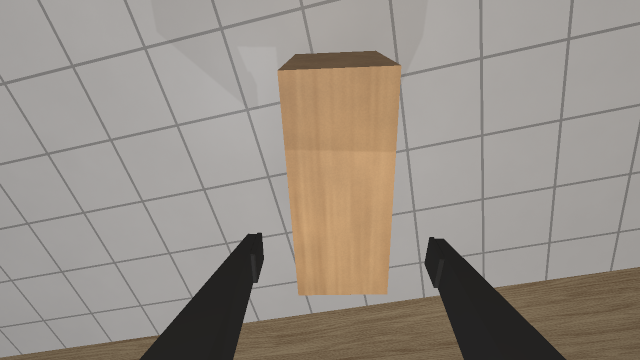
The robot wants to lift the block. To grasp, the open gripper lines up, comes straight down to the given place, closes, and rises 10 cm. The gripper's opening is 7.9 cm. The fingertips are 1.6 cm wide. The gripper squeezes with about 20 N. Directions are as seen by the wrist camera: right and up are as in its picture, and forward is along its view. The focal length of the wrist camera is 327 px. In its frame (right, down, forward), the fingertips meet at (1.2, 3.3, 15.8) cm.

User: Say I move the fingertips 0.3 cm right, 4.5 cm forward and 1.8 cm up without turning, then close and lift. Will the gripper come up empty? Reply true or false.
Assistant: false

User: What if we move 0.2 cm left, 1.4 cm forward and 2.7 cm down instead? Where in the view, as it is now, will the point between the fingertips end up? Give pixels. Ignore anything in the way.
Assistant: (338, 294)

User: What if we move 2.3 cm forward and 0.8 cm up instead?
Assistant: (341, 224)

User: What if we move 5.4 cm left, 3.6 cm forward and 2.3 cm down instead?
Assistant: (248, 275)

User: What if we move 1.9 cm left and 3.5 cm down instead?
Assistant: (304, 321)

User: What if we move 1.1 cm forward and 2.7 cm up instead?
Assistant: (342, 191)

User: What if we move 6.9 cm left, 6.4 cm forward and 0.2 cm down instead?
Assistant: (236, 231)

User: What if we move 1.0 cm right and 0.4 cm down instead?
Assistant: (365, 256)

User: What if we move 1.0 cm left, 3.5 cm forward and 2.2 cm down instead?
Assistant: (323, 273)
